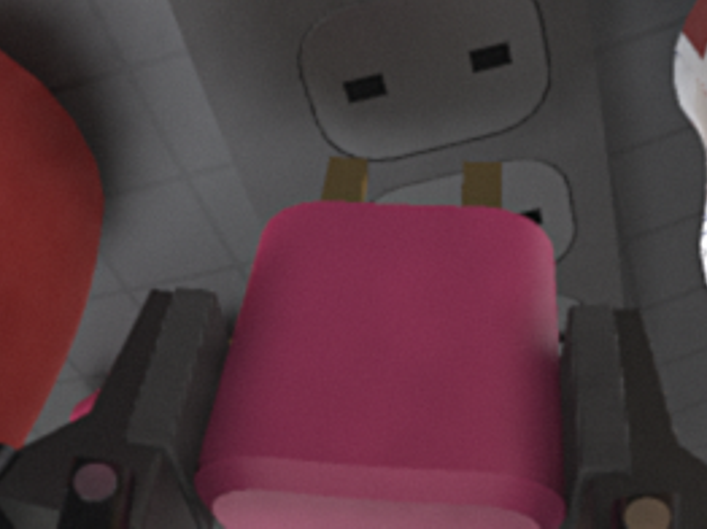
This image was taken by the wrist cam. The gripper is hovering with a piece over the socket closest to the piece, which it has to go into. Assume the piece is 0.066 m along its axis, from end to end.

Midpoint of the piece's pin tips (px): (415, 166)
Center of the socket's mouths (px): (427, 73)
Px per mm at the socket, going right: 5.9
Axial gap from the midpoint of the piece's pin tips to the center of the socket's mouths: 11.1 mm
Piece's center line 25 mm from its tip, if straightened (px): (435, 273)
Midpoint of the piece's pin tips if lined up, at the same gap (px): (436, 110)
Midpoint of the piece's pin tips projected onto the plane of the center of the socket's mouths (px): (408, 127)
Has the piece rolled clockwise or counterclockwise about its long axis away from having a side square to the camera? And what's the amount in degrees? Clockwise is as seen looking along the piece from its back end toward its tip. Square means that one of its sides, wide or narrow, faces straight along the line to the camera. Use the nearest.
5° counterclockwise
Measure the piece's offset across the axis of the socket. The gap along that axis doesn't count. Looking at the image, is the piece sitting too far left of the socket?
Yes
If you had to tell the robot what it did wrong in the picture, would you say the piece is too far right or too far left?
I'd say it's too far left.
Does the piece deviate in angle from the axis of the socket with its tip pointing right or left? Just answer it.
Right
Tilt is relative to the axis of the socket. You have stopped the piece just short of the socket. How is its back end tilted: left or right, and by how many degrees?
Left, 11°
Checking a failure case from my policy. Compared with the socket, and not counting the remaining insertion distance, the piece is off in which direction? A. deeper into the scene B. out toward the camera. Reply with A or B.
A
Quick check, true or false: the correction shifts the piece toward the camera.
True
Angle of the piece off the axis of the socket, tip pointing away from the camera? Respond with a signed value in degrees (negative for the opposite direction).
-1
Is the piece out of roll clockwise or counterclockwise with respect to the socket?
Clockwise
